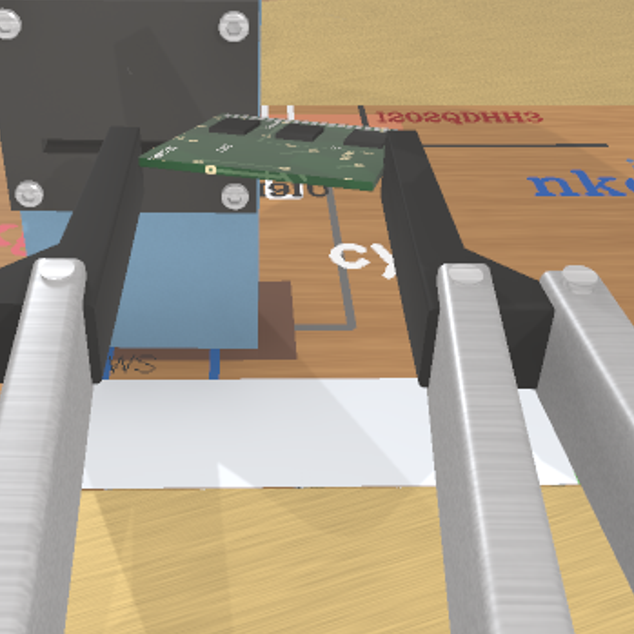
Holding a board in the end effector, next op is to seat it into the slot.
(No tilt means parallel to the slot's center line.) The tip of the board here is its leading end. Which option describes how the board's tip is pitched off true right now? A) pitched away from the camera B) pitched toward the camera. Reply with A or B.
A
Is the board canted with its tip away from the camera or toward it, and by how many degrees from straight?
Tip away from the camera, 15°
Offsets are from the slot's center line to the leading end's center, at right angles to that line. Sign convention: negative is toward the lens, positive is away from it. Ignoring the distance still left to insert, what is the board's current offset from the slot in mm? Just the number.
-18
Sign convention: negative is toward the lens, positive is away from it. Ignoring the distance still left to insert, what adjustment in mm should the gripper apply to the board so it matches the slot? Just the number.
18
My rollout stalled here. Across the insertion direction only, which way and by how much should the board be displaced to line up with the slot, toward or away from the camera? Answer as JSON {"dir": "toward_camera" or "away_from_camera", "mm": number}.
{"dir": "away_from_camera", "mm": 18}
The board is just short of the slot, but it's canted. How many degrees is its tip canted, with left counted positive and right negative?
-16°
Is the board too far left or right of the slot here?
right
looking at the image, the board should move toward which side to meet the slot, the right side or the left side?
the left side
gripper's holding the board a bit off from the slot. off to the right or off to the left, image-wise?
to the right
